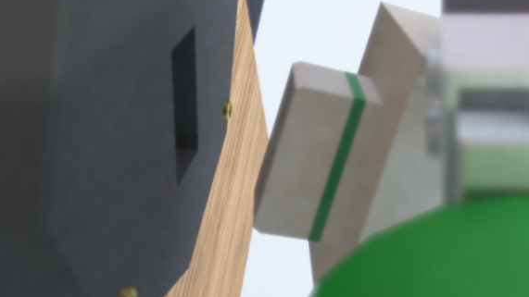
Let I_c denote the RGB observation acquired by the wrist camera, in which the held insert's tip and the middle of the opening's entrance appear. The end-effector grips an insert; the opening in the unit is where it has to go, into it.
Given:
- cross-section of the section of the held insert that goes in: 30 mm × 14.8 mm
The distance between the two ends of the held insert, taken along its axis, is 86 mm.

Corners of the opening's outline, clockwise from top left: (194, 24), (198, 149), (177, 188), (171, 51)
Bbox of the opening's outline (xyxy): [171, 24, 198, 188]
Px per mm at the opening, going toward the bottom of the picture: 4.9
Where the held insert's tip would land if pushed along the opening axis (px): (167, 136)
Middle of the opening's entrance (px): (186, 105)

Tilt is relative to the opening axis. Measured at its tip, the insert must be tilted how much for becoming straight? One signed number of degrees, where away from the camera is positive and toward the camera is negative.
+14.9°

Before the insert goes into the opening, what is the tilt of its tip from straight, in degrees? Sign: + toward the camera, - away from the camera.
+14.9°
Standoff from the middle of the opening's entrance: 19.6 mm

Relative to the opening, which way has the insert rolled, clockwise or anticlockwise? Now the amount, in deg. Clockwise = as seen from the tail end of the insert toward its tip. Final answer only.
Clockwise, 6.3°

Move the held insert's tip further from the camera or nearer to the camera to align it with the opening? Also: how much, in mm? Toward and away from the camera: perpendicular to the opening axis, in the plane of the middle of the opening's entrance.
Further, 9.6 mm

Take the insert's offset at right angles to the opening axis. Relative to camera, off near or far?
Near
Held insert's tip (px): (273, 142)

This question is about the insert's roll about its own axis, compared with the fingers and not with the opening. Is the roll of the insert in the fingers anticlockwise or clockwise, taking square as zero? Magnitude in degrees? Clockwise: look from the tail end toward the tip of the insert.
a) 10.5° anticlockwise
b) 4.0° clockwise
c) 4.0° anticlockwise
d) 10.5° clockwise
b

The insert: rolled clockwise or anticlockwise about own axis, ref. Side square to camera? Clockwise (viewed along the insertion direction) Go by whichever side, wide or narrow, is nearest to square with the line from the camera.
Anticlockwise

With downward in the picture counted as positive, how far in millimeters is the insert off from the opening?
+6.3 mm

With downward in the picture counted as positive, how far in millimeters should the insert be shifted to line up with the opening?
-6.3 mm
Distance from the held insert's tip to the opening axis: 11.5 mm
